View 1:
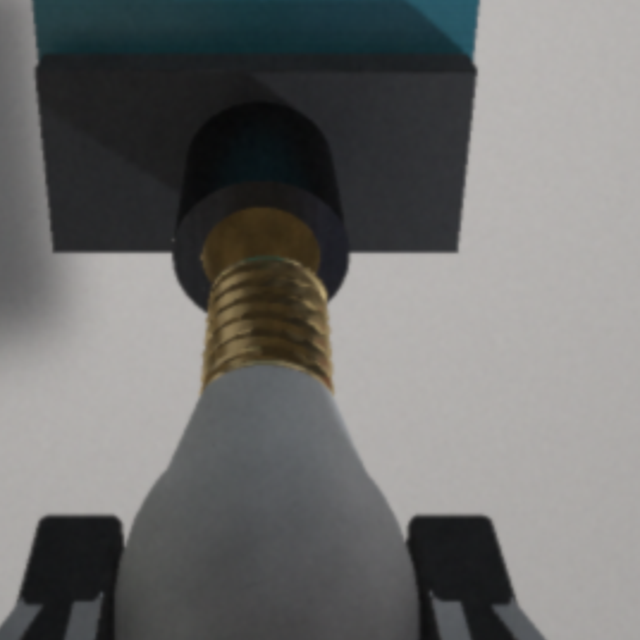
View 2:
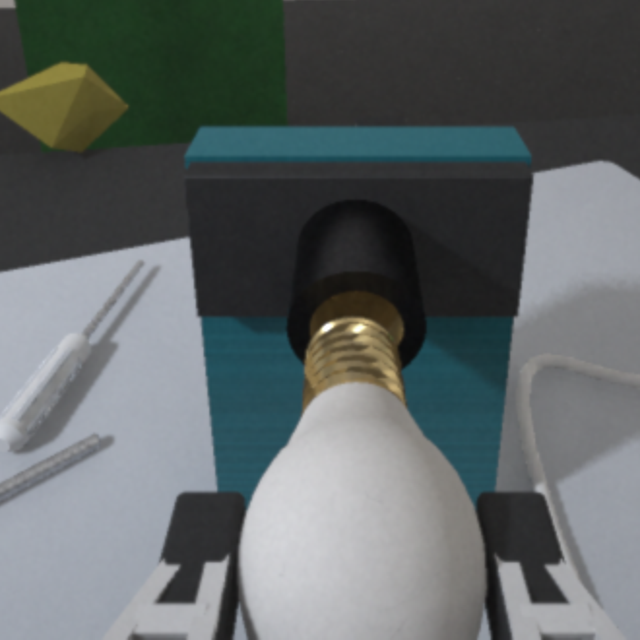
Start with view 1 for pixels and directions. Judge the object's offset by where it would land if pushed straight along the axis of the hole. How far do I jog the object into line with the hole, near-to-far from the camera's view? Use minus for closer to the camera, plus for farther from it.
-0.8 mm
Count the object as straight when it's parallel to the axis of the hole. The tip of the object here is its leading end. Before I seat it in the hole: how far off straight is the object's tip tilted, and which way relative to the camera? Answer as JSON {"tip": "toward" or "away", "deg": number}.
{"tip": "toward", "deg": 7.7}
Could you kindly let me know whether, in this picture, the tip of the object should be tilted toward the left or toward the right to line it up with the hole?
The tip should be tilted toward the left.
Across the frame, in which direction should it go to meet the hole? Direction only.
left
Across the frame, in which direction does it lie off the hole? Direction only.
right
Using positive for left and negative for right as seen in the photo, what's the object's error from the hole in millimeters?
-0.8 mm
